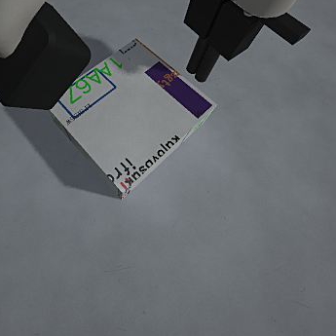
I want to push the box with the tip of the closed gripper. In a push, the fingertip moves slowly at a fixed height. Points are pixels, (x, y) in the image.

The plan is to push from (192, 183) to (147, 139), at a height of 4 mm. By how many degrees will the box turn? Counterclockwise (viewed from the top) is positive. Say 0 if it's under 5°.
0
